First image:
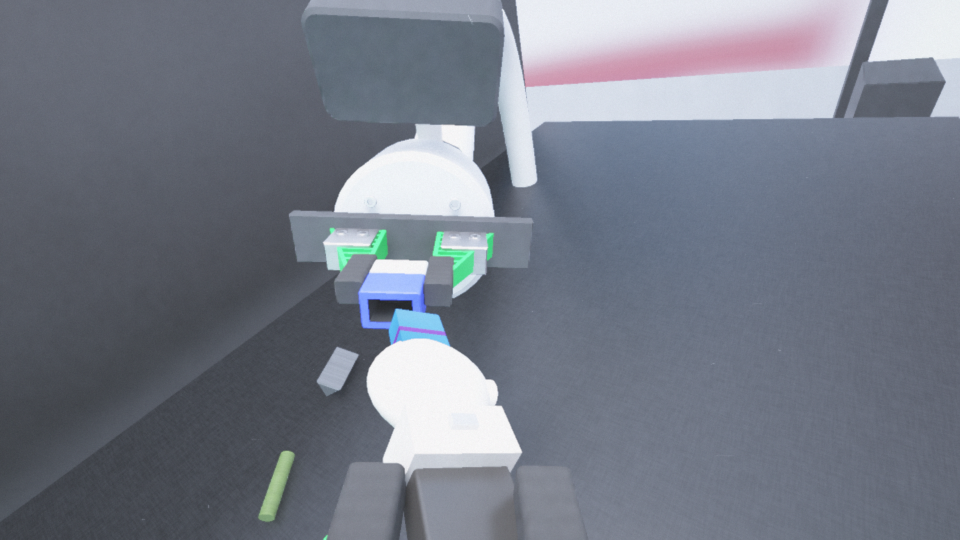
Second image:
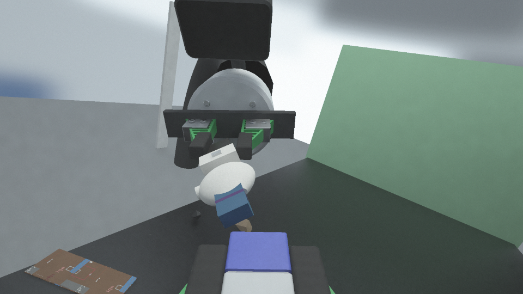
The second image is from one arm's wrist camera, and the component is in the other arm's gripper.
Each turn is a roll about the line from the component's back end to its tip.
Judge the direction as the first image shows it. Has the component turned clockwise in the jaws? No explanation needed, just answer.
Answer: yes
